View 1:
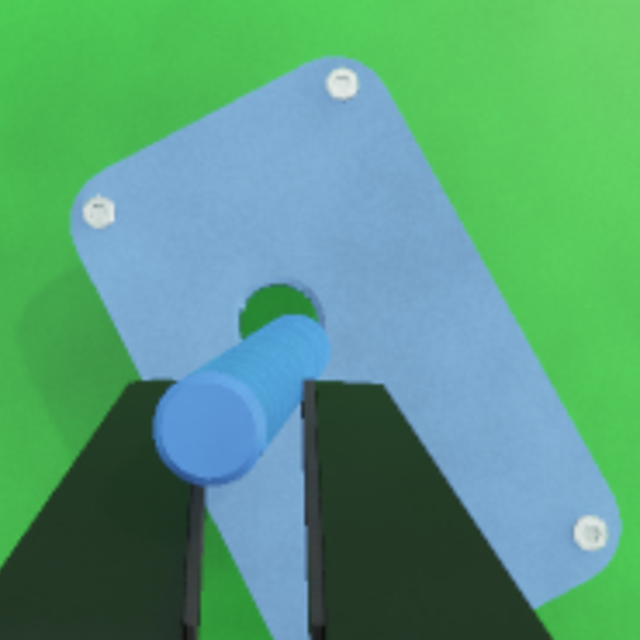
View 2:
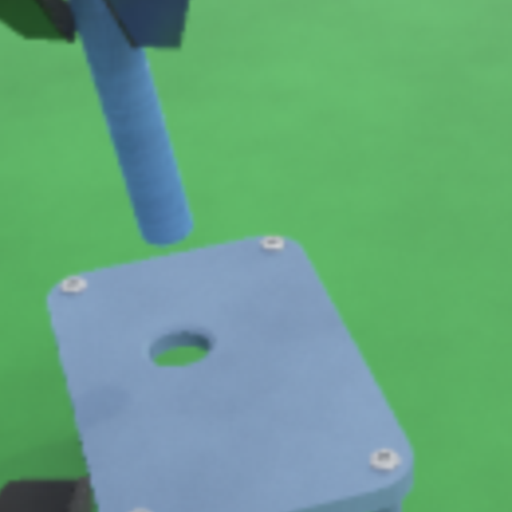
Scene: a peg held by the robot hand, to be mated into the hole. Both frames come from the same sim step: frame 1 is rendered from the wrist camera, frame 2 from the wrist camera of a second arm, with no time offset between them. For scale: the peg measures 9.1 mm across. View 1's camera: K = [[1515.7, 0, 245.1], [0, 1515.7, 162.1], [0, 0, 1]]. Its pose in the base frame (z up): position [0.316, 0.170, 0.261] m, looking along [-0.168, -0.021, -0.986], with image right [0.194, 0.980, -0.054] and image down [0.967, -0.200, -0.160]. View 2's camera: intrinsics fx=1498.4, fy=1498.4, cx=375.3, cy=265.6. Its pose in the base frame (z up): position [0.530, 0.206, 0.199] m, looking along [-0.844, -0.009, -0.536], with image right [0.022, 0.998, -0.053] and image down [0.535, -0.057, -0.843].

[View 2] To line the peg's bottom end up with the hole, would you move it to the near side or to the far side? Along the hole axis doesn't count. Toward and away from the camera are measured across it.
Far side
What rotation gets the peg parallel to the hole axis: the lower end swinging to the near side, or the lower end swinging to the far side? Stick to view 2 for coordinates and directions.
Near side
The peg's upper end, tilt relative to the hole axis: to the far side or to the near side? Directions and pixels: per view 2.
Near side
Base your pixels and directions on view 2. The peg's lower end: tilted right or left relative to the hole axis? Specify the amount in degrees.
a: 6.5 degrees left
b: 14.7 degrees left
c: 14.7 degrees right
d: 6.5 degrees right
d
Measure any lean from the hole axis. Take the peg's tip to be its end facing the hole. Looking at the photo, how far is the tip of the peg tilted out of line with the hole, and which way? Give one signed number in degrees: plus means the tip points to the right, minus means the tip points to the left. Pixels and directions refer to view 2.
6.5°
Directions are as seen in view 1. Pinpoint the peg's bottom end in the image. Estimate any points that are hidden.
(294, 349)
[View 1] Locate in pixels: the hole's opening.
(277, 323)
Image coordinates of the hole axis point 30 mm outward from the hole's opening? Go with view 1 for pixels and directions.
(270, 309)
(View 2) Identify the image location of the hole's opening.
(178, 345)
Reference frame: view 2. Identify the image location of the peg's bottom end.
(167, 232)
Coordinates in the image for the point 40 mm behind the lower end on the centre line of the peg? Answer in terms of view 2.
(108, 30)
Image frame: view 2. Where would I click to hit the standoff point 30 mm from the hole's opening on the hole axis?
(157, 205)
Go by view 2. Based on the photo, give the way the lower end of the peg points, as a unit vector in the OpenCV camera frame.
[0.15, 0.77, 0.62]
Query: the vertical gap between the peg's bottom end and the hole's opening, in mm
27.6 mm
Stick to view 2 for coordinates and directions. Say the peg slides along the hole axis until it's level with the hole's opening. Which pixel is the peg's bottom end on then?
(187, 361)
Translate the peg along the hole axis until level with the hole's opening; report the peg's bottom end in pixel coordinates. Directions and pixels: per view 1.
(298, 357)
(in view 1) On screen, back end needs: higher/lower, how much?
Higher, 7.2°
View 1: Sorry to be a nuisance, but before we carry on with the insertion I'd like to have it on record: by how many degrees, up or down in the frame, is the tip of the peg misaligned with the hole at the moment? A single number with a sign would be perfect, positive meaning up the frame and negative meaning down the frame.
+7.2°
